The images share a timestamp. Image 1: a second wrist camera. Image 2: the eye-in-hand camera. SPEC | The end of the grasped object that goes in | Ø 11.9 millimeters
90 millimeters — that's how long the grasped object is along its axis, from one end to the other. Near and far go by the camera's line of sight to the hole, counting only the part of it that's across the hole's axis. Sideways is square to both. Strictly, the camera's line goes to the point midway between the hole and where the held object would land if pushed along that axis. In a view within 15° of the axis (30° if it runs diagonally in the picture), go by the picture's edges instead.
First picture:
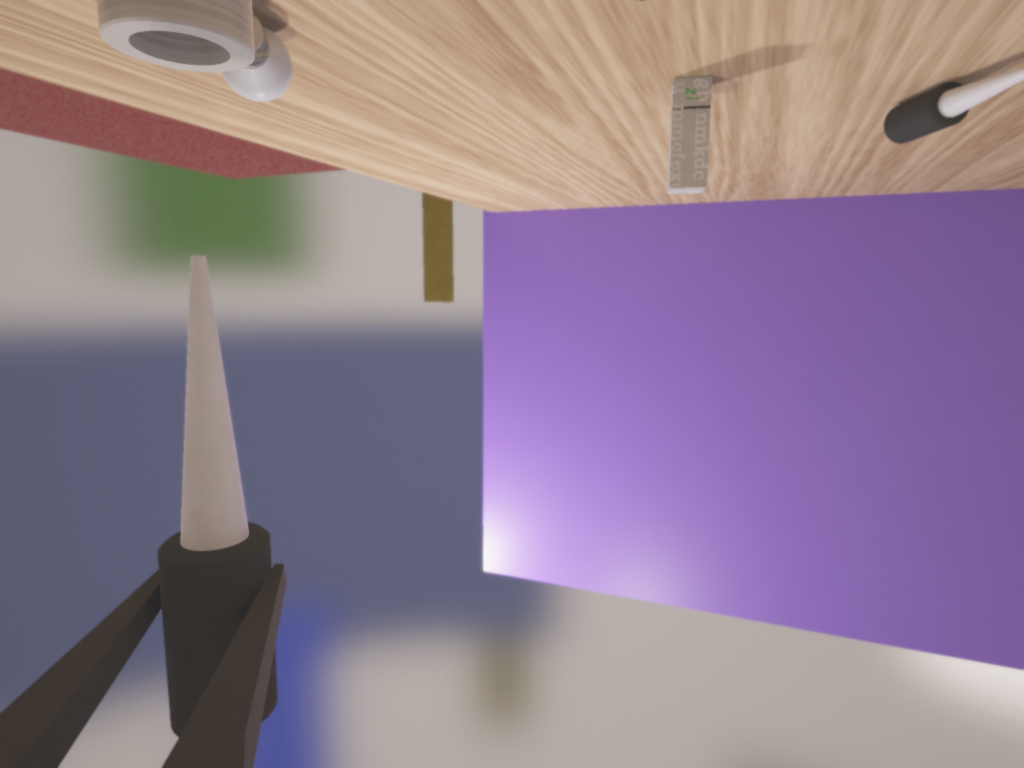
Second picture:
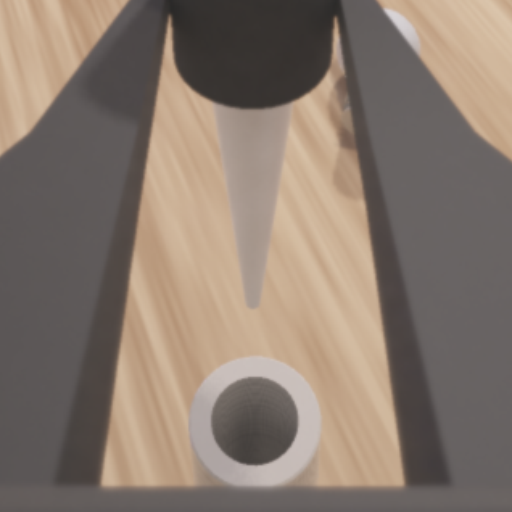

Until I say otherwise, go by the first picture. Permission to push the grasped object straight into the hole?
Yes. It's lined up and straight, so guide it straight in.
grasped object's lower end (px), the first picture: (198, 256)
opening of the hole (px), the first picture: (181, 49)
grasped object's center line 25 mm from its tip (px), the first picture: (206, 393)
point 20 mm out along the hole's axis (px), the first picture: (189, 171)
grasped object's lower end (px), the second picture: (252, 302)
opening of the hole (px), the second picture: (254, 419)
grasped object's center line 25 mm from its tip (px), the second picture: (252, 200)
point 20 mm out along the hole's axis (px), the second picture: (253, 357)
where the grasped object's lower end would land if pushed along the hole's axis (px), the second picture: (254, 414)
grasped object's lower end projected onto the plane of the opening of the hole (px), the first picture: (183, 51)
